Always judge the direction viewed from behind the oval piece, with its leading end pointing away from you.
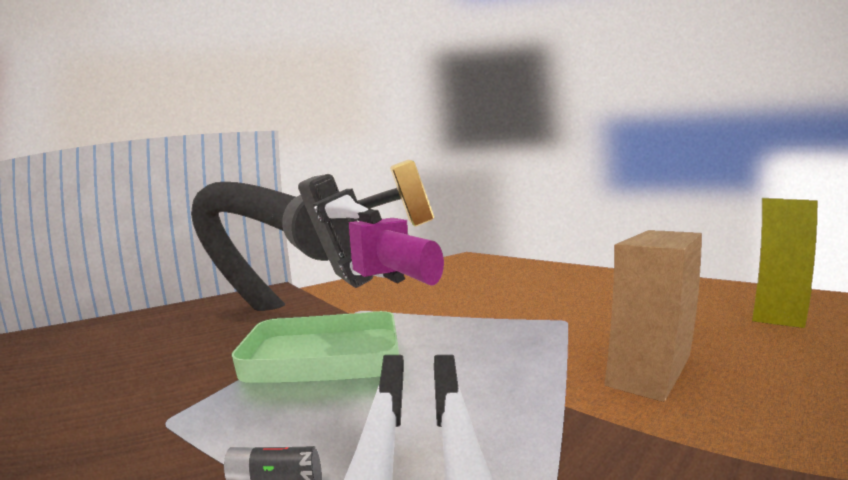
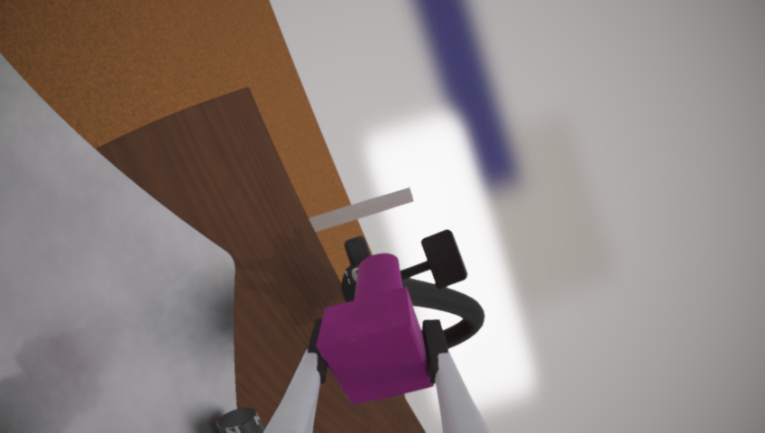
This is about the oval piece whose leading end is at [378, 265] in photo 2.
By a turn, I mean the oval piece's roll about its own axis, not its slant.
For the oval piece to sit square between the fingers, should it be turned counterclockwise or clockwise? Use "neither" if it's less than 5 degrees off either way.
Clockwise
